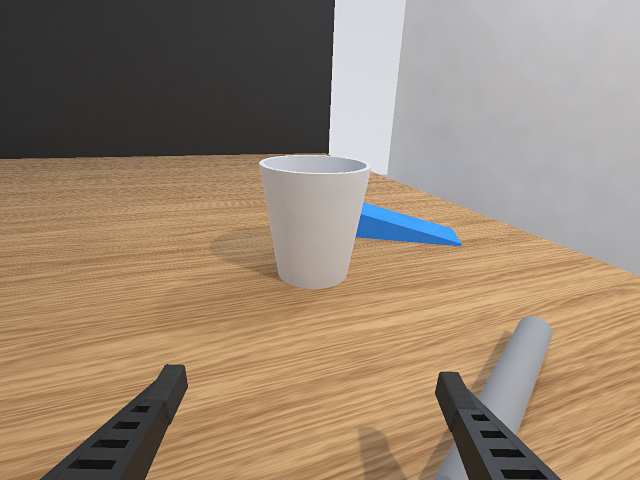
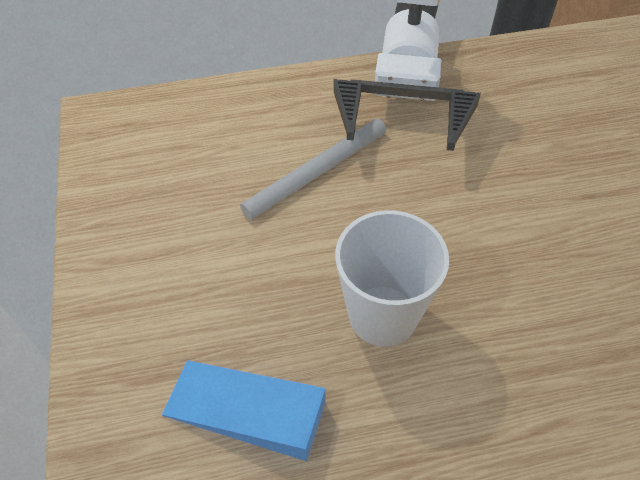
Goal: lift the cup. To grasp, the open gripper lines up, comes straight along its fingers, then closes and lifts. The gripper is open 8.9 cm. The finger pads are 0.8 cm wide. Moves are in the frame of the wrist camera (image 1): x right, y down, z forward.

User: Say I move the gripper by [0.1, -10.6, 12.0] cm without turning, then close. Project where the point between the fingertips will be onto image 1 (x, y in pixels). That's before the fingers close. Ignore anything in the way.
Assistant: [316, 161]

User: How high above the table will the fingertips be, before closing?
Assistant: 9.6 cm

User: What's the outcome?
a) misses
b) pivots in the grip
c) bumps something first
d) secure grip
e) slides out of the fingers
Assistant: d

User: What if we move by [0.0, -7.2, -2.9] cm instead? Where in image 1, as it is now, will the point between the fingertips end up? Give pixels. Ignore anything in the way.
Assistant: [309, 156]

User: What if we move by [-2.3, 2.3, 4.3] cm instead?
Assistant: [266, 388]
